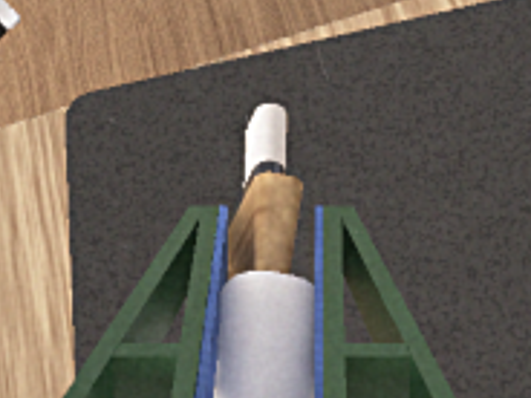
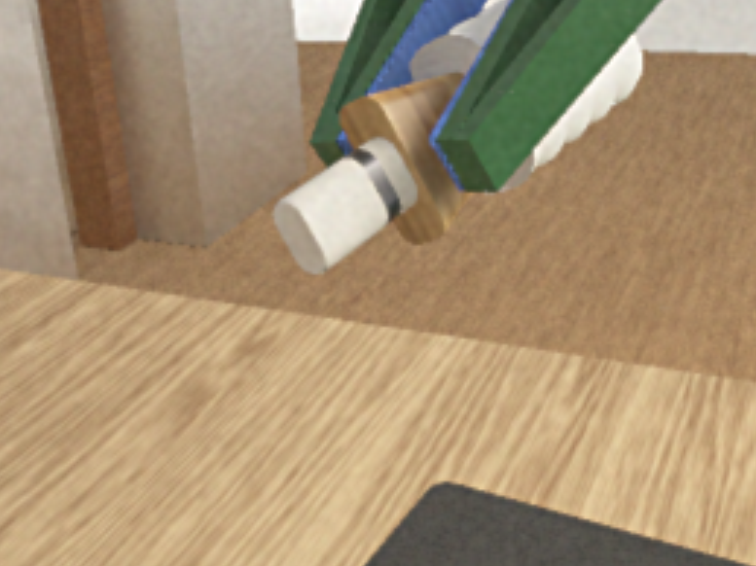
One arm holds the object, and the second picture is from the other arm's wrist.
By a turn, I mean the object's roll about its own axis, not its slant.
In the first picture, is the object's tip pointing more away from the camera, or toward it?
Away
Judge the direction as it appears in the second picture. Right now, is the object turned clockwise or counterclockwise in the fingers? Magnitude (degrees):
18.6° counterclockwise
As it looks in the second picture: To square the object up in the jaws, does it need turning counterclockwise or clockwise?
Clockwise
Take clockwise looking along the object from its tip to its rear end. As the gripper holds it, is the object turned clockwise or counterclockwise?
Counterclockwise
